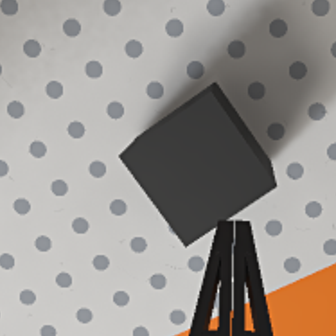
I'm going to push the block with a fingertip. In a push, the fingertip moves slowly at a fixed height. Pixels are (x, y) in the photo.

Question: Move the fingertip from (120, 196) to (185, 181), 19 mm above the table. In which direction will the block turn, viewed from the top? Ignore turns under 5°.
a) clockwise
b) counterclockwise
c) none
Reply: b
